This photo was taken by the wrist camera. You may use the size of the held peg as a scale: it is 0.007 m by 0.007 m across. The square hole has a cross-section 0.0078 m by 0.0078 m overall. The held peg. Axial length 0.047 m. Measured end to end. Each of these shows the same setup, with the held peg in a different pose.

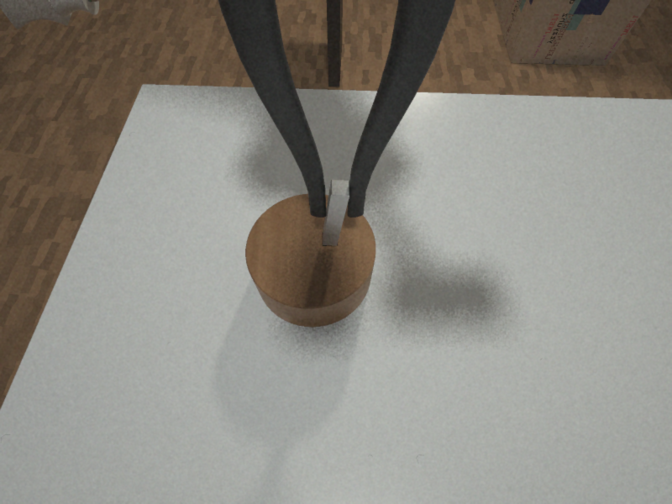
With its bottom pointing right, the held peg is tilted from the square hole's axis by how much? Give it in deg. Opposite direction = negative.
-6

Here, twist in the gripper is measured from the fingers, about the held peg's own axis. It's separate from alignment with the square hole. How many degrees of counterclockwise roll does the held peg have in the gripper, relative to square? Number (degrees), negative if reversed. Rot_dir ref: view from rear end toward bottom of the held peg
0

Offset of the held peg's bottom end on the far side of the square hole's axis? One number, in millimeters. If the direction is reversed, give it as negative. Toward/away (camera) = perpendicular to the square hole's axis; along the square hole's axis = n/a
-2.3

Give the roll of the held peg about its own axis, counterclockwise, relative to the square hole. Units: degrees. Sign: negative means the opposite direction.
-2

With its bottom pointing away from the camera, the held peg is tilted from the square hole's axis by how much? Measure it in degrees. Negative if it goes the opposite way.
5
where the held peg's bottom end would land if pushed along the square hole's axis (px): x=329, y=242
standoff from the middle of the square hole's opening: 3.7 mm

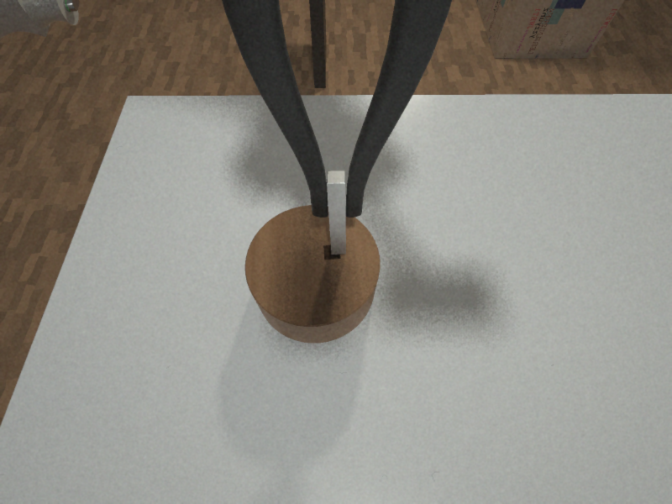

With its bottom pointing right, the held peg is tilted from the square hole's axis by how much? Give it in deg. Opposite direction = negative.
1

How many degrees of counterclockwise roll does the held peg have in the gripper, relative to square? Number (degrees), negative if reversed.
0

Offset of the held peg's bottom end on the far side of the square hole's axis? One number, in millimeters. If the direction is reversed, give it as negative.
0.8

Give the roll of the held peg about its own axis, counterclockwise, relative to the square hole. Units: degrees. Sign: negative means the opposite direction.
-5

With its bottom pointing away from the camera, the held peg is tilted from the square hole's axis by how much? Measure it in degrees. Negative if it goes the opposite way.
-8
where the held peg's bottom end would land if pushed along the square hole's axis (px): x=338, y=250
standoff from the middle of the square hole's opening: 1.7 mm

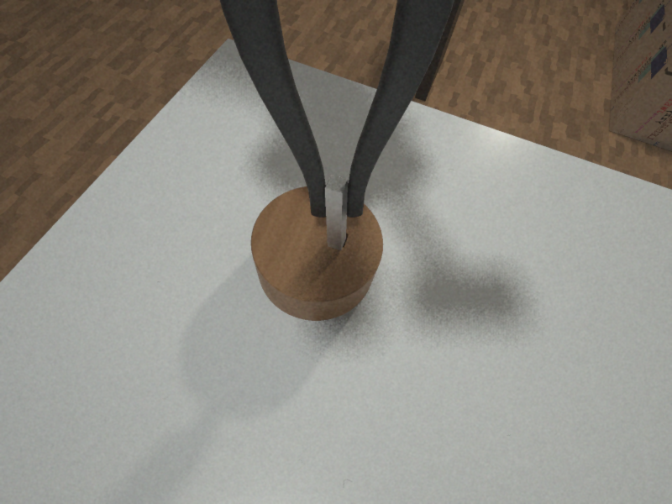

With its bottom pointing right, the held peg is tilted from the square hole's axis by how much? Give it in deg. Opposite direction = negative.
4

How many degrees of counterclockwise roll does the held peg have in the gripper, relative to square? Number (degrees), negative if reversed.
-20

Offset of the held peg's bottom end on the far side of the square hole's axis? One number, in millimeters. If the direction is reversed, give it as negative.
-2.9

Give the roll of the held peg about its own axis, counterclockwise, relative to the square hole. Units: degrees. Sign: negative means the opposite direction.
-2

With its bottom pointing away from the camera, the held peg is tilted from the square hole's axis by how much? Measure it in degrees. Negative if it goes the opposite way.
0
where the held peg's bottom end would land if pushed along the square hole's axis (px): x=336, y=243
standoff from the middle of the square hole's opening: 0.4 mm

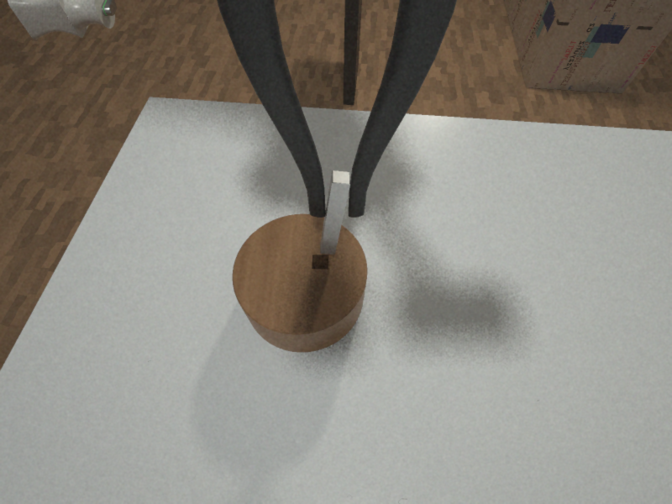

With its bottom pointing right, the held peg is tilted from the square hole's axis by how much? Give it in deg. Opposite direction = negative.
-8

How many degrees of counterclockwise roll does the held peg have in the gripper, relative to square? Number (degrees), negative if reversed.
0

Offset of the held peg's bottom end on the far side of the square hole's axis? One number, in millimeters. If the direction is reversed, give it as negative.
4.6

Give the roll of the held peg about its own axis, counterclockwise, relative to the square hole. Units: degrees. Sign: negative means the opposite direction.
1

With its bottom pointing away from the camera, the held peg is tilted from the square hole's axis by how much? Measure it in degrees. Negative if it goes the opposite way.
-5
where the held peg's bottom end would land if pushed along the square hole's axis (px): x=327, y=253
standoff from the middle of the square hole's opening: 4.4 mm
